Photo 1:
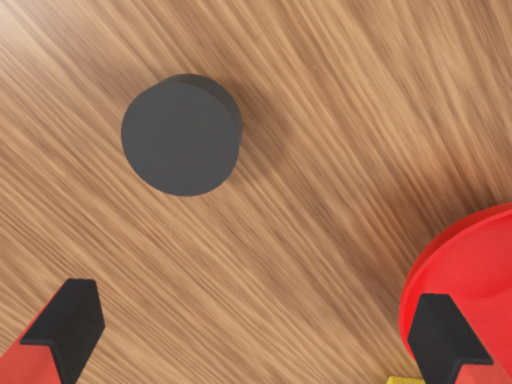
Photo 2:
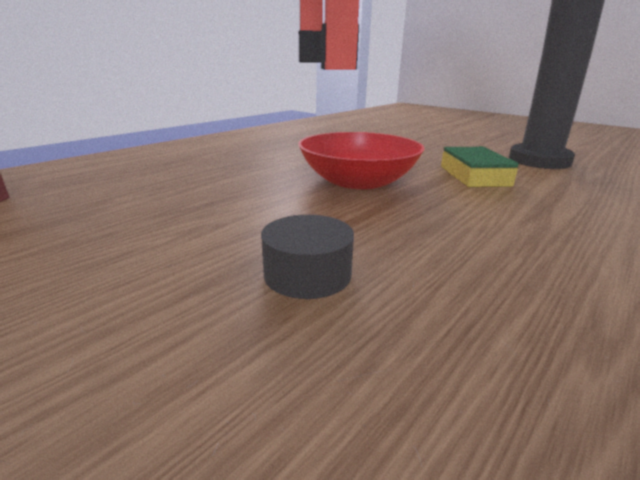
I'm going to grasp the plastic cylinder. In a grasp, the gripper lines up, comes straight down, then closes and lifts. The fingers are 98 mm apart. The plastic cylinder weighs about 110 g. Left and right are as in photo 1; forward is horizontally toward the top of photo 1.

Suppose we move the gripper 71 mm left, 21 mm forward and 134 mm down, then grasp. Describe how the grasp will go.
A finger hits the plastic cylinder on the way in.

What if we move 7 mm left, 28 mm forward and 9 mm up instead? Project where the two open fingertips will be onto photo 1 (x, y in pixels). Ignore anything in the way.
(38, 244) and (416, 259)

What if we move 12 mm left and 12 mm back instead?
(72, 332) and (367, 344)
